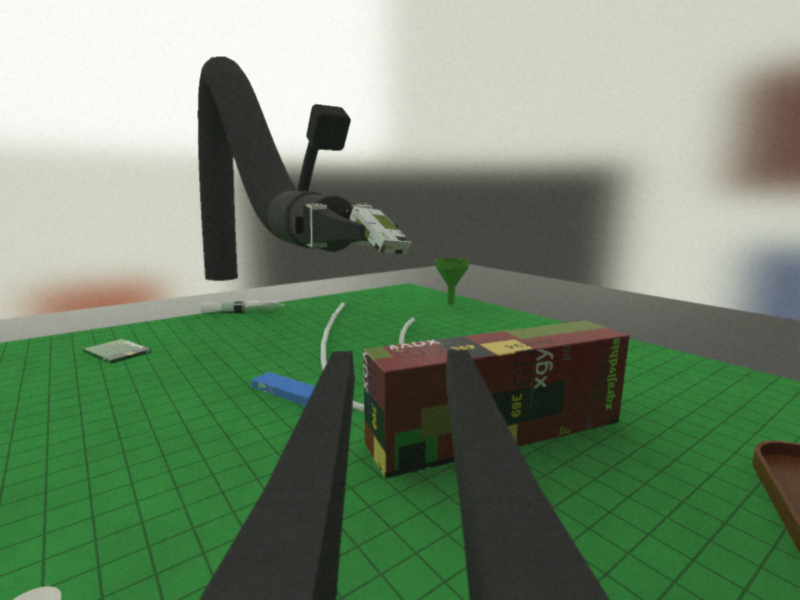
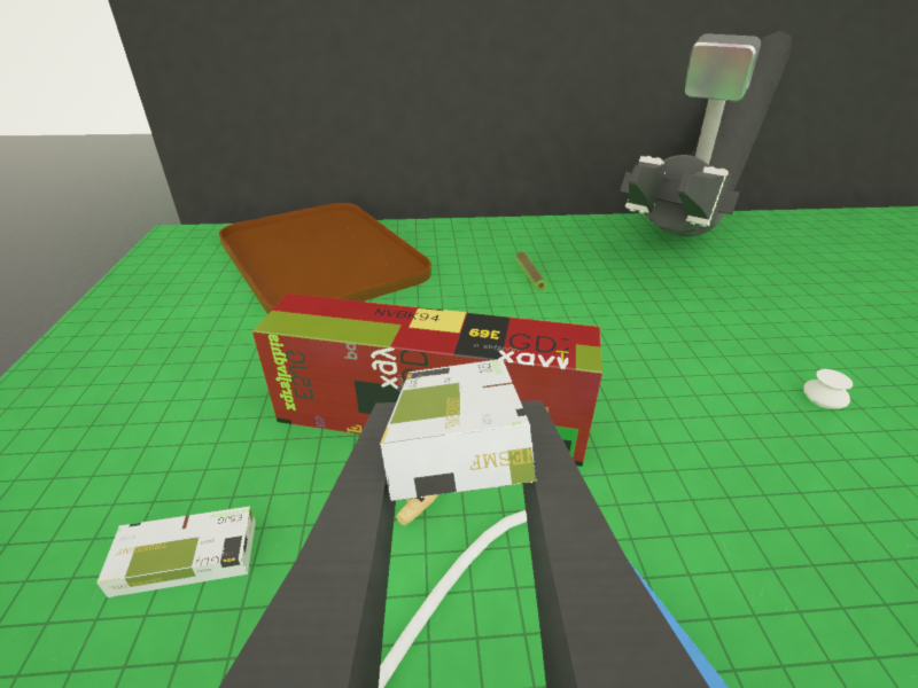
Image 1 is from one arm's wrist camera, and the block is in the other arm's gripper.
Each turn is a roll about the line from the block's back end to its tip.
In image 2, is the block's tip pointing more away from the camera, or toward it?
Away

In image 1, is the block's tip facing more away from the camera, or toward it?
Toward

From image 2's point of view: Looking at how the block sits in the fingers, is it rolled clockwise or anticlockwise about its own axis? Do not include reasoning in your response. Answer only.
Anticlockwise

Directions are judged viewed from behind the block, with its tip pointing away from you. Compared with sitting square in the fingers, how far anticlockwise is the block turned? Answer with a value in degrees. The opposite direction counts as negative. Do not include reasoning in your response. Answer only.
+7
